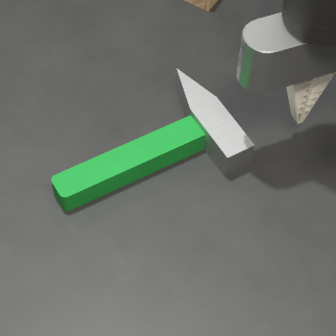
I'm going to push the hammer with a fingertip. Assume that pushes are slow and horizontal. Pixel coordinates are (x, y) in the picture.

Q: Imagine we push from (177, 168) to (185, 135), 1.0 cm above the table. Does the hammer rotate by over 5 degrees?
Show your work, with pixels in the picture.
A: In the picture, it goes mostly up.
The center of mass is at (206, 129).
The push's line passes left of the center of mass.
Pushing up, left of the center of mass, turns it clockwise.
Answer: Yes
